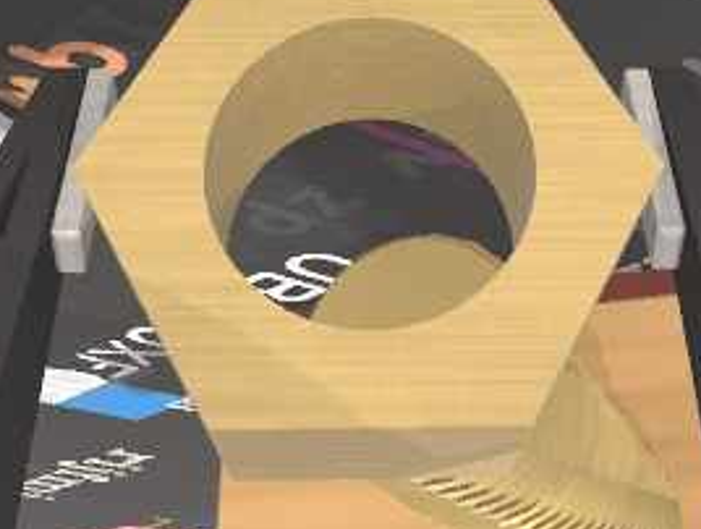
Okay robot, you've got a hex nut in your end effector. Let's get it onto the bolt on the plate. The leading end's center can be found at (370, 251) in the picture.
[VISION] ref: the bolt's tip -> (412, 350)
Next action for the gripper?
Tilt the hex nut's rear end 19 degrees to the left and 3 degrees toward the top of the picture, pivoting on its leading end. Move the hex nut 4.8 mm toward the bottom of the picture. Then guide it straight on.
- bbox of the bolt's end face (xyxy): [303, 239, 525, 470]
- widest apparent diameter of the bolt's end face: 238 px
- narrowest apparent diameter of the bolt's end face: 213 px
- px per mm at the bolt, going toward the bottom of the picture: 10.6
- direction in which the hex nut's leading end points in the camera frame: [-0.04, 0.46, 0.89]
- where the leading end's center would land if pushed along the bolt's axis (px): (417, 300)
